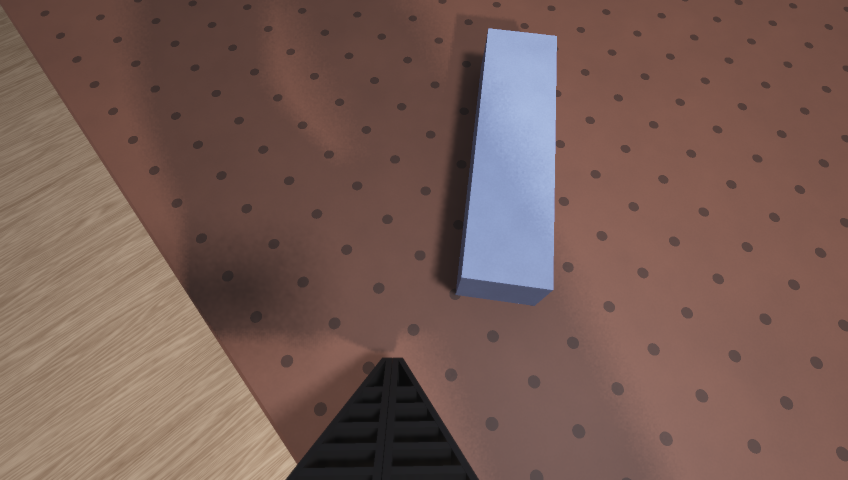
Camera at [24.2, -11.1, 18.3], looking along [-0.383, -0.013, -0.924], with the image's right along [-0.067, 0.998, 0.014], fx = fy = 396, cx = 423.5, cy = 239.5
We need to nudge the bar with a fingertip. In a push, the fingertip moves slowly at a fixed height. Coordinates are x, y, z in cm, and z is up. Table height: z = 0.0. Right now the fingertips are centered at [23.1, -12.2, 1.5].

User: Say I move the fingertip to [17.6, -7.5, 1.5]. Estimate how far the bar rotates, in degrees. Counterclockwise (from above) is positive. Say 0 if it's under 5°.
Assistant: 9
